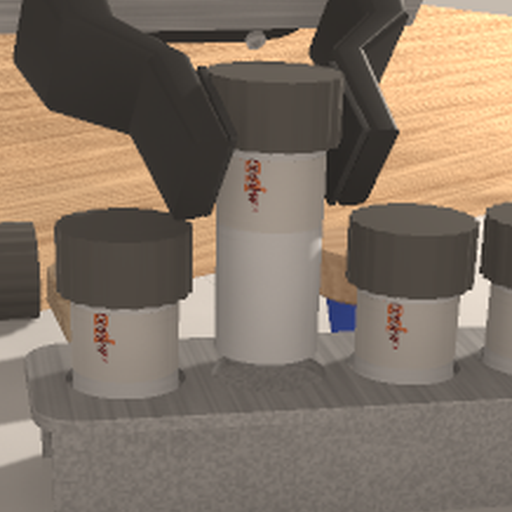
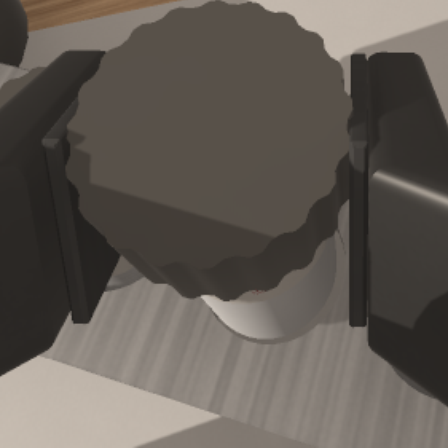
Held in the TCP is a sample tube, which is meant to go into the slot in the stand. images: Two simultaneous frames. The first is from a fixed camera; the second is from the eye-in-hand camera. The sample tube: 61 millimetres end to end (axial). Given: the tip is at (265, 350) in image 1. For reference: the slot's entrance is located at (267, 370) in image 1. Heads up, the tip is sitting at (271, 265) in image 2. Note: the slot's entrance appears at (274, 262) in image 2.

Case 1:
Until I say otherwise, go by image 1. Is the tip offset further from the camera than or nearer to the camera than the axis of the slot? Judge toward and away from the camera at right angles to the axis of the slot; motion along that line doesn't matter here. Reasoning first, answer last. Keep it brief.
Image 1: tip at (265, 350), slot at (267, 370)
Image 2: tip at (271, 265), slot at (274, 262)
Let g be the gap along the axis, d the offset away from image 1's camera, and s the offset to the right in image 1
s ≈ -0.7 mm
In image 1 it looks 4.4 mm out along the axis: 0.94 g + 0.35 d = 4.4
In image 2 it looks -0.6 mm across the axis (right is positive): -0.8 d - 0.6 s = -0.6
Solving: g = 4.2 mm, d = 1.3 mm
=> Further
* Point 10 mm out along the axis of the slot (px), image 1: (269, 328)
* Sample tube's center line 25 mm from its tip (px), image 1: (269, 242)
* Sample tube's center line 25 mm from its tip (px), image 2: (253, 222)
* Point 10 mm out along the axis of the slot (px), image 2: (268, 247)
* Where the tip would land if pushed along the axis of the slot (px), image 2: (273, 270)
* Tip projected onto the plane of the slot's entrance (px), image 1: (265, 368)
